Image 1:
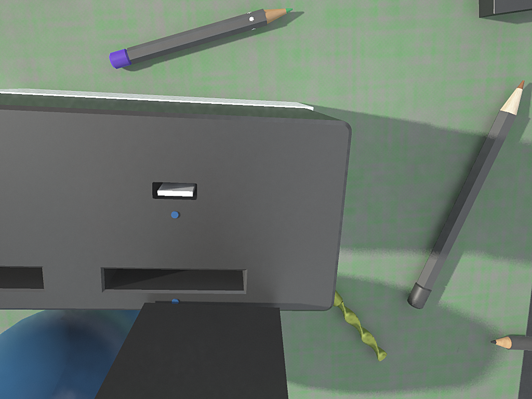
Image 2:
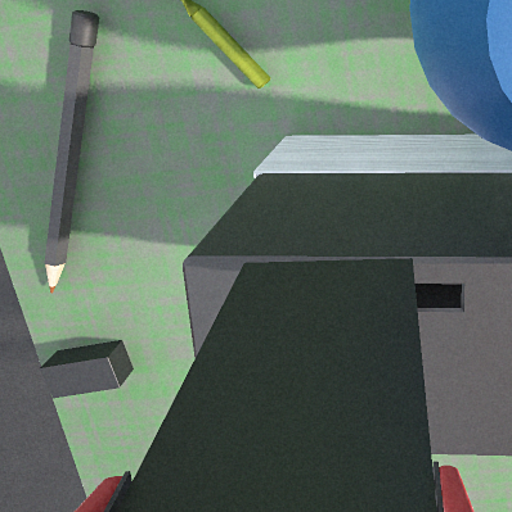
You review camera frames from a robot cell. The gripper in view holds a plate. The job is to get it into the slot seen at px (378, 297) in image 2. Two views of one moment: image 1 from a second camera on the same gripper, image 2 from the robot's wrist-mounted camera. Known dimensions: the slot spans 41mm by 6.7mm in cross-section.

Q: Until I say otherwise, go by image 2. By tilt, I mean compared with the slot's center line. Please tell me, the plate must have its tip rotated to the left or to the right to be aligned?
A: To the right.
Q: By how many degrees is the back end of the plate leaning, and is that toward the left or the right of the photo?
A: 4°, toward the right.
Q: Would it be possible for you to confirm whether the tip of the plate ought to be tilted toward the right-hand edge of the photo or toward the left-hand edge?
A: It ought to be tilted toward the right-hand edge.
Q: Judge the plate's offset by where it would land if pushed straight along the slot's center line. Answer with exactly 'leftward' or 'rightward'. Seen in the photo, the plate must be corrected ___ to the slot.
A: rightward
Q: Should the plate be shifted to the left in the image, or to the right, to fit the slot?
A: It should be shifted to the right.
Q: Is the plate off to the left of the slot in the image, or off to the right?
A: It's off to the left.
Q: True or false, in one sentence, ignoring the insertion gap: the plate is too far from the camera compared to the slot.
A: False, it is not too far from the camera.
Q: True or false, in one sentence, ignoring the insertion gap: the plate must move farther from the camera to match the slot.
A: True, it must move farther from the camera.
